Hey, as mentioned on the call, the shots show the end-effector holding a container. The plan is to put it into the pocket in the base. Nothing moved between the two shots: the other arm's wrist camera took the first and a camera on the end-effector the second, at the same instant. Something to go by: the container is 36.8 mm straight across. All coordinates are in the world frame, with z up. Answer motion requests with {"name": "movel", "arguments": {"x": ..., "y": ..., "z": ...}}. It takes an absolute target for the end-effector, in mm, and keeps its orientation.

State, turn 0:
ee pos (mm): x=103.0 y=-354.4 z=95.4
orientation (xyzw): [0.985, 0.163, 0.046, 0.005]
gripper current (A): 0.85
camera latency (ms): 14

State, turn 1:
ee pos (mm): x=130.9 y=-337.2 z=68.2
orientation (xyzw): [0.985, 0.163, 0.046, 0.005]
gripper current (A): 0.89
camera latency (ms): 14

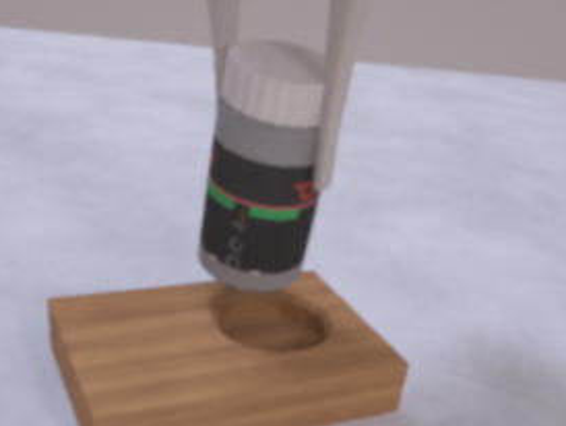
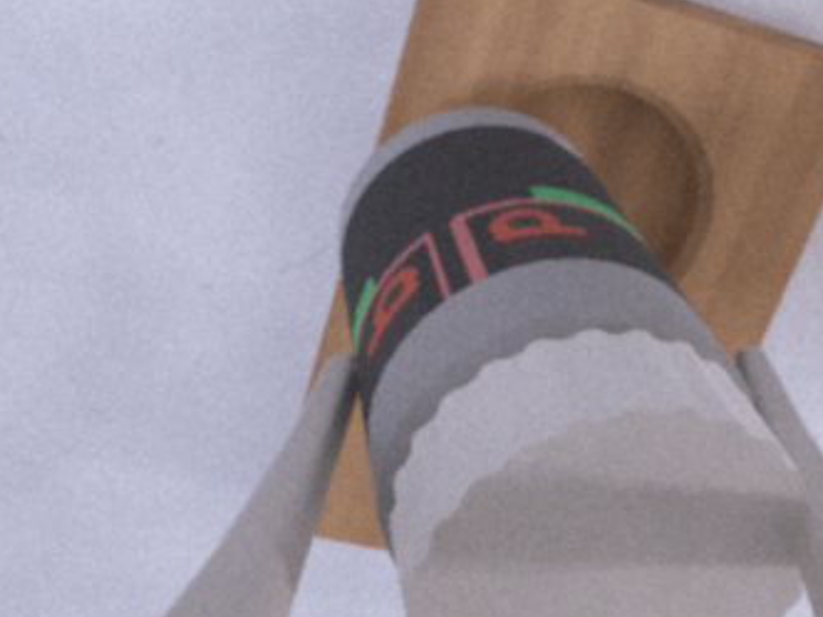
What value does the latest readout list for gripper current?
0.89 A
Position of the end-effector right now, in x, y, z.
x=130.9 y=-337.2 z=68.2
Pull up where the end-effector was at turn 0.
x=103.0 y=-354.4 z=95.4
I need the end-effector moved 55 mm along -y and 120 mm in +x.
{"name": "movel", "arguments": {"x": 250.9, "y": -392.2, "z": 68.2}}
